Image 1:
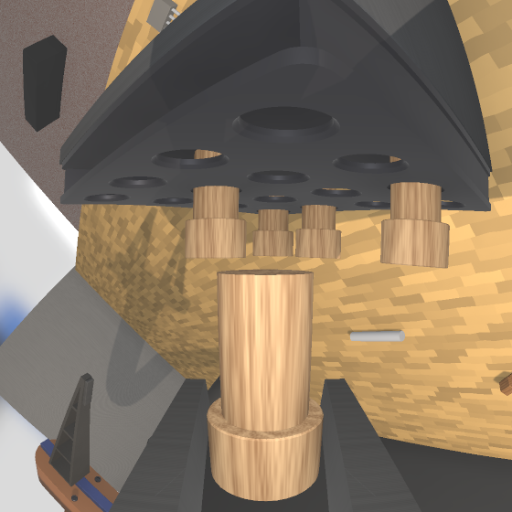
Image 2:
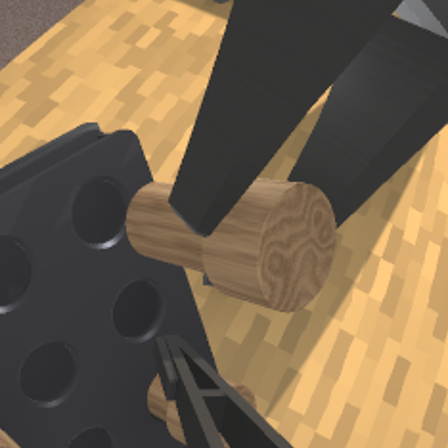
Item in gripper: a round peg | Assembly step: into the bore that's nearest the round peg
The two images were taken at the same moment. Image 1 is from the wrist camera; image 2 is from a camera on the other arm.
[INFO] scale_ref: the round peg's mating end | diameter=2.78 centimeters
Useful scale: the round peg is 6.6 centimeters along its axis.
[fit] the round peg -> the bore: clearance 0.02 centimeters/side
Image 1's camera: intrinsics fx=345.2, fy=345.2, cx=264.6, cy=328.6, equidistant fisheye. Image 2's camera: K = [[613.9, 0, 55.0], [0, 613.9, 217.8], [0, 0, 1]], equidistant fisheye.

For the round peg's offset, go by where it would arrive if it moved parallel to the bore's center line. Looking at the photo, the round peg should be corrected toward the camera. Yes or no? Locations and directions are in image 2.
No

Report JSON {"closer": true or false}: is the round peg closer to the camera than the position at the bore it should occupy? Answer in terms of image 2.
{"closer": true}

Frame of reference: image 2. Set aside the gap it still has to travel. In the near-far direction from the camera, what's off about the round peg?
It's too near the camera.

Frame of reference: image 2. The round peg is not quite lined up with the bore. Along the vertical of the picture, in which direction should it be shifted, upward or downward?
Downward

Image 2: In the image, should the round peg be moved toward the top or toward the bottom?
Bottom
